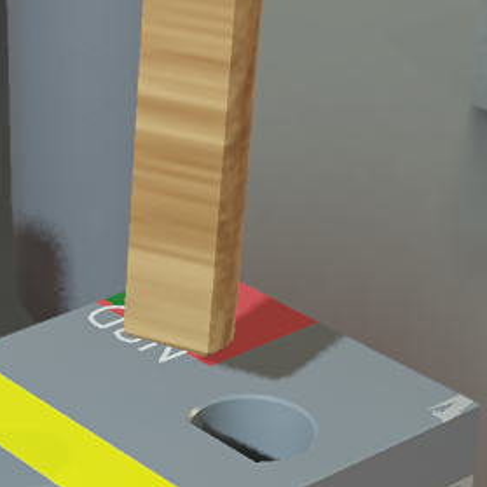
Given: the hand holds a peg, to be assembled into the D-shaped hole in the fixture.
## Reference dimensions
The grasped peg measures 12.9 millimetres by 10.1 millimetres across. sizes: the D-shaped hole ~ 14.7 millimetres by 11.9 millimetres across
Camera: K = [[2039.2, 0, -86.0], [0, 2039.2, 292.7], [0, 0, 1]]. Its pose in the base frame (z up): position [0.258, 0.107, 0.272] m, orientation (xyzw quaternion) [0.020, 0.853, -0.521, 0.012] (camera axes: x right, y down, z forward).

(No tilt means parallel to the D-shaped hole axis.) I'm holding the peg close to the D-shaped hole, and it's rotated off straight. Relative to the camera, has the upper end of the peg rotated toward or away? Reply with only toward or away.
away
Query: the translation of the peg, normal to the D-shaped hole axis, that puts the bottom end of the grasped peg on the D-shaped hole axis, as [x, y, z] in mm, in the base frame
[-8.3, 4.1, 0.0]
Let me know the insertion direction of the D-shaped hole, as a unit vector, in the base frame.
[0.00, 0.00, -1.00]
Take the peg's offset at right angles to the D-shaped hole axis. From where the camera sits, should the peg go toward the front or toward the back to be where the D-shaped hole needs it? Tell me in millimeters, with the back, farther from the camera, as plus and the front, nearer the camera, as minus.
-3 mm
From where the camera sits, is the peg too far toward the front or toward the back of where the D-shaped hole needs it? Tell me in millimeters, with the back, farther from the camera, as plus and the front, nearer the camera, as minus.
+3 mm
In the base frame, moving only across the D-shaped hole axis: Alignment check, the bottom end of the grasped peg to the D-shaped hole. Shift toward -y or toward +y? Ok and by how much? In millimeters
+y, 4 mm
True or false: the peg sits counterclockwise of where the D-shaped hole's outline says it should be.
True.
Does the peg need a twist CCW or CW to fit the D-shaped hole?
It needs a 24° twist CW.
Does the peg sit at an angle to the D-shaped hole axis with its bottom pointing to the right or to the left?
Left
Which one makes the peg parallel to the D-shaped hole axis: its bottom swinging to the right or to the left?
Right
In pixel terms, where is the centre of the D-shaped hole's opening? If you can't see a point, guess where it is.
(251, 427)
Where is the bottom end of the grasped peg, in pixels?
(178, 337)
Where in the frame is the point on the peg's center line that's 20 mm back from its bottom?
(189, 179)
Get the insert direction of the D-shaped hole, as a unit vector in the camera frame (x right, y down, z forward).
[0.04, 0.89, 0.46]
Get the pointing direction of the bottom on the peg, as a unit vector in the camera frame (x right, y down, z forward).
[-0.01, 0.91, 0.42]
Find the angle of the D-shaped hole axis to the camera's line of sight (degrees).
59°
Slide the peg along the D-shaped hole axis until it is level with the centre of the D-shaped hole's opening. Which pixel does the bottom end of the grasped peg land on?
(176, 412)
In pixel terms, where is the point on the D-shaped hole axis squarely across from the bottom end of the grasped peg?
(254, 351)
